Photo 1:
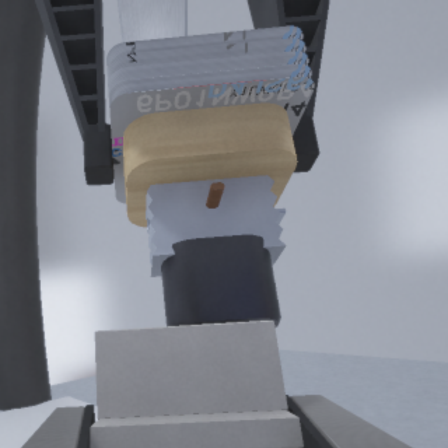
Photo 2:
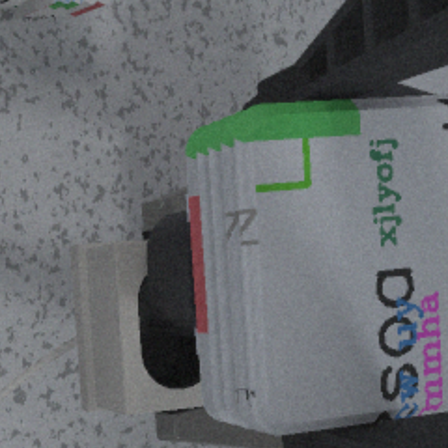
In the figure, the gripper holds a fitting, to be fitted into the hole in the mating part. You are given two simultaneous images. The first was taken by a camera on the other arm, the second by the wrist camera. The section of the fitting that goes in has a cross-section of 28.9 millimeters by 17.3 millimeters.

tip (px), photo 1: (223, 330)
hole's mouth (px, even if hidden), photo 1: (178, 342)
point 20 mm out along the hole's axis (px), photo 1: (171, 271)
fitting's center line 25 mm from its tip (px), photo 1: (212, 242)
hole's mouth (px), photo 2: (177, 324)
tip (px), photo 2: (180, 274)
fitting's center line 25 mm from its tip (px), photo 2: (234, 271)
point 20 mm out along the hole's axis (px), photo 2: (217, 326)
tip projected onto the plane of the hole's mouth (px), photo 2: (175, 275)
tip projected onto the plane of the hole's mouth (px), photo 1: (224, 339)

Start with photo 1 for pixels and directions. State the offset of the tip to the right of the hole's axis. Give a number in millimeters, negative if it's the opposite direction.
12

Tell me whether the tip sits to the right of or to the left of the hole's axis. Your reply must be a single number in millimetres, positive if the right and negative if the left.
12

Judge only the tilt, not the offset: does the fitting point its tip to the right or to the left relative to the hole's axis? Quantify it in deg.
1 degree right

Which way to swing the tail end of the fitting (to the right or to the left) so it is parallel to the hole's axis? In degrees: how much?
1 degree right

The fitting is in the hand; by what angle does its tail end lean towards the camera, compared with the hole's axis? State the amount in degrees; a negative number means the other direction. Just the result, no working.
1

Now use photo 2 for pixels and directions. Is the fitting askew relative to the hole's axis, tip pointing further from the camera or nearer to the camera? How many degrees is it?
1 degree nearer

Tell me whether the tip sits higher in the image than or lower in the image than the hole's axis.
higher

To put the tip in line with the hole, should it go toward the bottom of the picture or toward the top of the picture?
down
